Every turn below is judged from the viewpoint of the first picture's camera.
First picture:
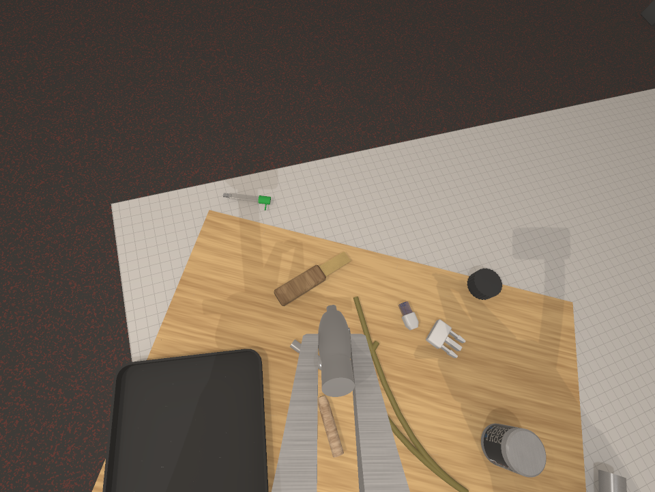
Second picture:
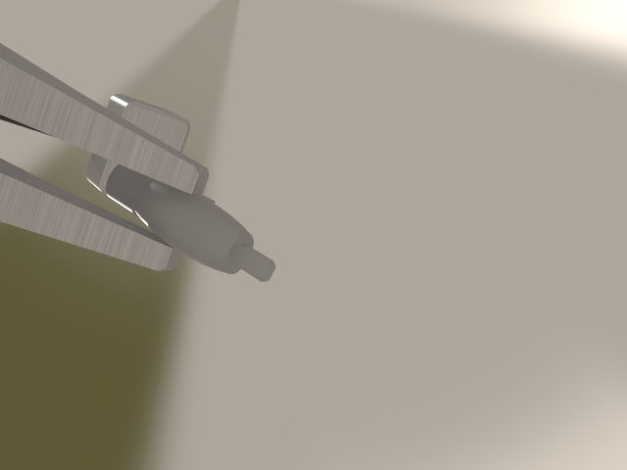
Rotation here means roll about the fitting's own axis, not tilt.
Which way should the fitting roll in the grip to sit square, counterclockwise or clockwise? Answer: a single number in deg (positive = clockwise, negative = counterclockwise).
+10
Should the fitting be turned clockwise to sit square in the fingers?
Yes
